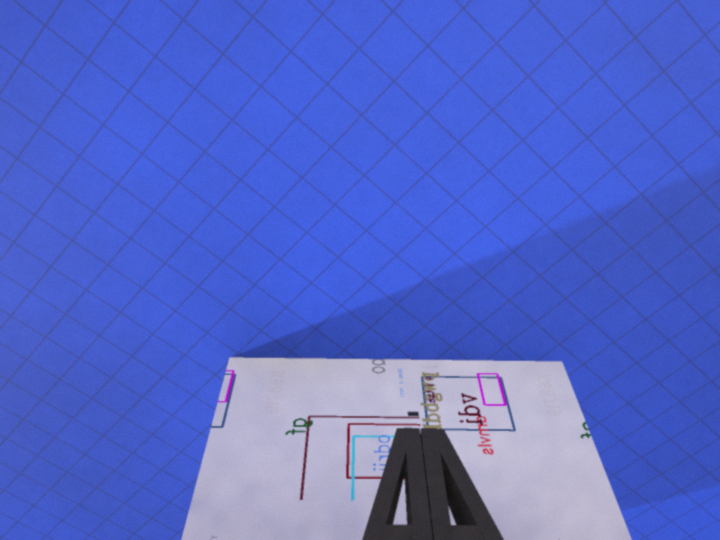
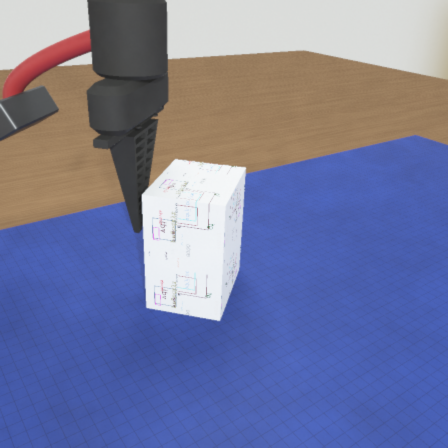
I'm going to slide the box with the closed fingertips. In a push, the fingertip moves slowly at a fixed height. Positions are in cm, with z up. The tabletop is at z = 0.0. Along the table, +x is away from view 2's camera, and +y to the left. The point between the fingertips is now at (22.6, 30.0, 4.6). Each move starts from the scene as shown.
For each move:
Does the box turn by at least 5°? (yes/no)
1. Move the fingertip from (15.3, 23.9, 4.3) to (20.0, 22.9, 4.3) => yes
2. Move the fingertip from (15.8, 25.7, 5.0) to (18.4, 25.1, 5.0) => no
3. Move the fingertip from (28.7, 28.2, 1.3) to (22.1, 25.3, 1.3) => no
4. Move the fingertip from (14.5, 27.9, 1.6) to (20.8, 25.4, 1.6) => no
